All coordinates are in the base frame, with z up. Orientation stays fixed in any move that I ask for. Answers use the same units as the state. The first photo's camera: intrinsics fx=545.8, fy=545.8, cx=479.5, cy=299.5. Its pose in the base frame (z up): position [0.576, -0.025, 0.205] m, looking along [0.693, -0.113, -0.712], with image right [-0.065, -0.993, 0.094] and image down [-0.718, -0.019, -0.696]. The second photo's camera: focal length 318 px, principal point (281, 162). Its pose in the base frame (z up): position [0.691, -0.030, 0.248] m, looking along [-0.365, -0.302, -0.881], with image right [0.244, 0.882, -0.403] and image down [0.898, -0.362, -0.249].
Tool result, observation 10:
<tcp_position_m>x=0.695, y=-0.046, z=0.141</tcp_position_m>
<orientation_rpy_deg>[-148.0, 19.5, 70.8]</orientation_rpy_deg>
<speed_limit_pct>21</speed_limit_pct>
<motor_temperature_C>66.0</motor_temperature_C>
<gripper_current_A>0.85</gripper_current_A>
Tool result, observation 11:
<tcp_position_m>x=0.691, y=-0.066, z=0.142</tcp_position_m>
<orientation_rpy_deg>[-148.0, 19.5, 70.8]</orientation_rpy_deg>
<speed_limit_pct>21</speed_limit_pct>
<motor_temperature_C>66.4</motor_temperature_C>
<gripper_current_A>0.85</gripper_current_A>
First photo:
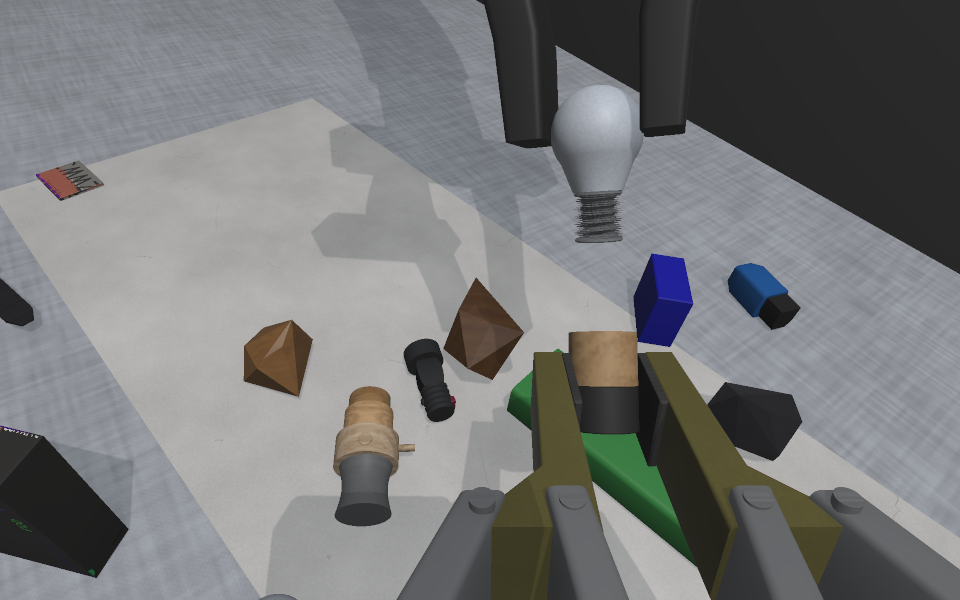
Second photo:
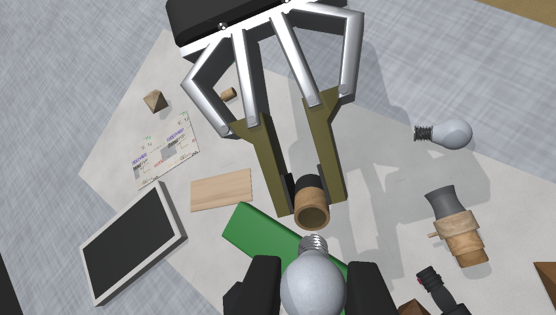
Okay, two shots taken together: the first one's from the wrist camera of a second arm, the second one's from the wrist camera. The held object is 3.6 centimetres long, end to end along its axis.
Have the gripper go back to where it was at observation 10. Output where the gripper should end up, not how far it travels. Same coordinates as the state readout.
x=0.695, y=-0.046, z=0.141
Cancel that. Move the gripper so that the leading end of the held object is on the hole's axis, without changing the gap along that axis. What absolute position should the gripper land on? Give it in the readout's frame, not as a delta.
x=0.694, y=-0.068, z=0.138
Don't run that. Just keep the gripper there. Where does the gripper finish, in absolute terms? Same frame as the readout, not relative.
x=0.691, y=-0.066, z=0.142
